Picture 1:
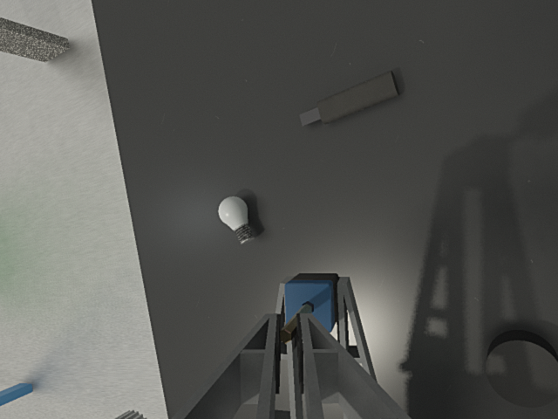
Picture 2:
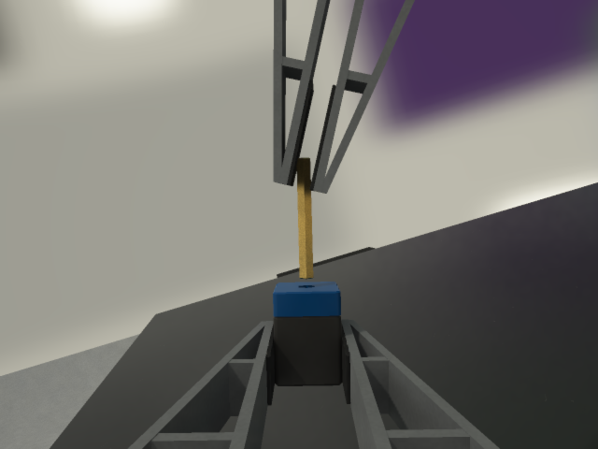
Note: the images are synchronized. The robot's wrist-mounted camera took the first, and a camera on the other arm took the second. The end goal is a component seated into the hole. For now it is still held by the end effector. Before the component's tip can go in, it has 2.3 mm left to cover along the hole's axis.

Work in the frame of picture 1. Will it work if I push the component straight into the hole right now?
Yes. It's lined up and straight, so guide it straight in.

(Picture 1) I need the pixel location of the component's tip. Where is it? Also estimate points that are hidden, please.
(306, 309)

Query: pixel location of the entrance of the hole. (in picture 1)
(308, 307)

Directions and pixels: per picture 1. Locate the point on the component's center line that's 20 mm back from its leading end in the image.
(294, 324)

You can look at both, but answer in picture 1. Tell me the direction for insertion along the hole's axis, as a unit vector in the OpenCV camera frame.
[0.25, -0.01, 0.97]

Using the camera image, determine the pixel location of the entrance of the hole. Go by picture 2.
(306, 286)

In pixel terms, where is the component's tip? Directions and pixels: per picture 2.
(306, 278)

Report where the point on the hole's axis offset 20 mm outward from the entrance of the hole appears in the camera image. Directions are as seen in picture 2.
(305, 212)

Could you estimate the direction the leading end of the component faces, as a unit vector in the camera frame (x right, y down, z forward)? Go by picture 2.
[0.03, 1.00, 0.02]

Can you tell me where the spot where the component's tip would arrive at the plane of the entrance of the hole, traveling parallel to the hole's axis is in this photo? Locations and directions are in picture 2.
(306, 286)

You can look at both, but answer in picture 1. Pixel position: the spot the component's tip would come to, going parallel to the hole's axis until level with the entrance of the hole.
(308, 307)
